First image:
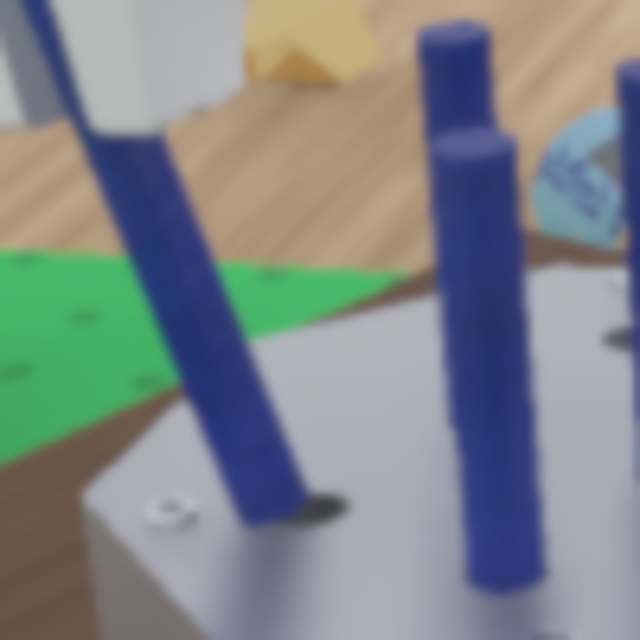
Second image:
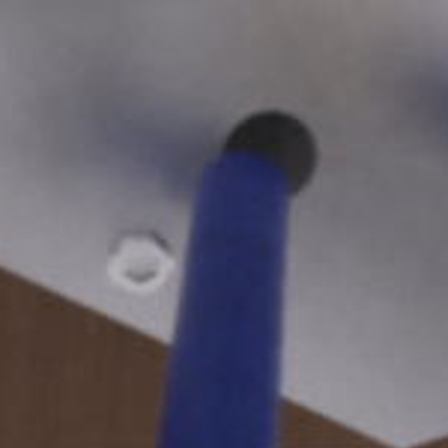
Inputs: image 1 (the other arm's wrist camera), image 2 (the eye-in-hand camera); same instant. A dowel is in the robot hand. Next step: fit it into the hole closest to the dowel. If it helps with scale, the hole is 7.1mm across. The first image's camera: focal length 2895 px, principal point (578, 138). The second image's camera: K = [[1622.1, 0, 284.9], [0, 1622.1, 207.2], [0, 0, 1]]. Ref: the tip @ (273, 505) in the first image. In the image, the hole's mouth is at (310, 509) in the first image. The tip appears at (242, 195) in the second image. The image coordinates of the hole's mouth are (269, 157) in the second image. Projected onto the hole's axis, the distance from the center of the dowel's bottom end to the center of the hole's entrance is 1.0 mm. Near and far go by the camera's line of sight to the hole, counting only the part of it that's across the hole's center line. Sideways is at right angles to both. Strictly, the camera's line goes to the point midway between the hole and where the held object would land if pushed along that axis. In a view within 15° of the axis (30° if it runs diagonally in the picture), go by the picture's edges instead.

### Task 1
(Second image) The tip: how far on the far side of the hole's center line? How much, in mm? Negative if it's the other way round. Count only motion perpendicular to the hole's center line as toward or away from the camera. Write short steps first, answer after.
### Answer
The second image: tip at (242, 195), hole at (269, 157)
The first image: tip at (273, 505), hole at (310, 509)
Let g be the gap along the axis, d the offset away from the second image's camera, and s the offset to the right in the second image
s ≈ -3.0 mm
In the second image it looks 1.5 mm out along the axis: 0.32 g + 0.95 d + 0.04 s = 1.5
In the first image it looks 0.7 mm out along the axis: 0.91 g - 0.41 d - 0.11 s = 0.7
Solving: g = 1.0 mm, d = 1.4 mm
So: 1.4
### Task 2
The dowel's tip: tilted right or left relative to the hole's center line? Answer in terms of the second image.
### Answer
right
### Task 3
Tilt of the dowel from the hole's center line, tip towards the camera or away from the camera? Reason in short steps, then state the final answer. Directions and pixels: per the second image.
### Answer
Tip at (242, 195)
20 mm back along its center line: (227, 350)
If it were straight, that would be at (286, 295)
The difference has a component of 27.6 px away from the camera
At about 14.98 px/mm, that's 27.6 / 14.98 = 1.8 mm
Its tail end leans asin(1.8 / 20) = 5° that way, so its tip points towards the camera
So: towards
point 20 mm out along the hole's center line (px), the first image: (289, 298)
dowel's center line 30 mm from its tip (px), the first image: (149, 206)
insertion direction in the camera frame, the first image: [0.06, 0.95, 0.31]
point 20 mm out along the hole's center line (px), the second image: (319, 250)
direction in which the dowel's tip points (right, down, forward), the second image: [0.02, -0.48, 0.87]
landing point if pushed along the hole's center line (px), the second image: (240, 190)
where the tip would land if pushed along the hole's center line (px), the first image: (274, 515)
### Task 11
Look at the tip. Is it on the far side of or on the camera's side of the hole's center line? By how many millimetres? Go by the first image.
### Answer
camera's side, 0.4 mm
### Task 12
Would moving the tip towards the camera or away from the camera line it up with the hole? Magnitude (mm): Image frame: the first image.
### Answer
away, 0.4 mm
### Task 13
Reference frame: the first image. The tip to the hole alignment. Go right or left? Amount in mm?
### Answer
right, 3.2 mm
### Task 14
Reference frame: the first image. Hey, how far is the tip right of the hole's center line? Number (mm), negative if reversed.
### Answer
-3.2
